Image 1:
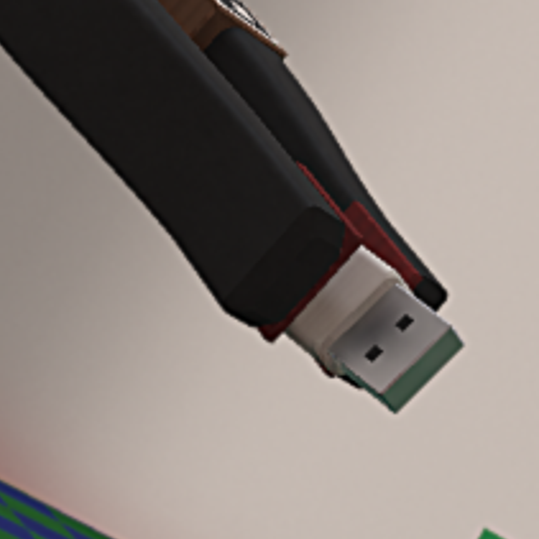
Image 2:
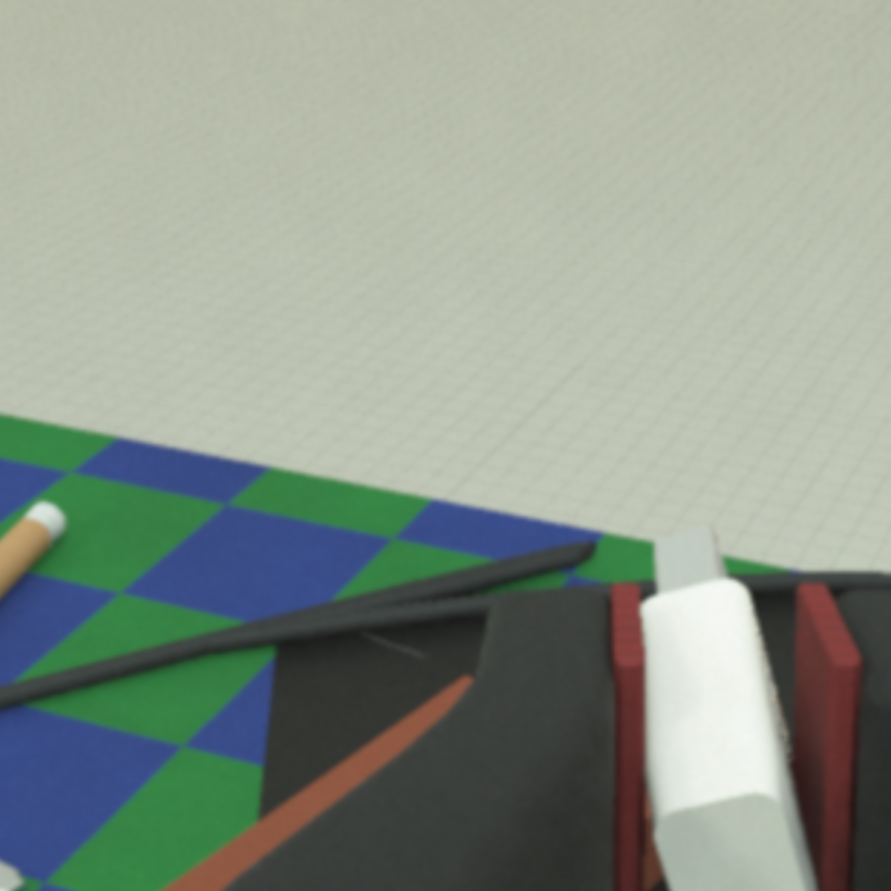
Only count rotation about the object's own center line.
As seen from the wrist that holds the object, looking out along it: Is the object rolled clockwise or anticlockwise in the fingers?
anticlockwise

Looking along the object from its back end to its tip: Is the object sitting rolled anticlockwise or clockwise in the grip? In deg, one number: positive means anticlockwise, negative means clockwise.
+16

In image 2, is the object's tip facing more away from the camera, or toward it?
away

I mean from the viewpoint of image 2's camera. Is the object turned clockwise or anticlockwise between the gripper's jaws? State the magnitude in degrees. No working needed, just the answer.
anticlockwise, 16 degrees
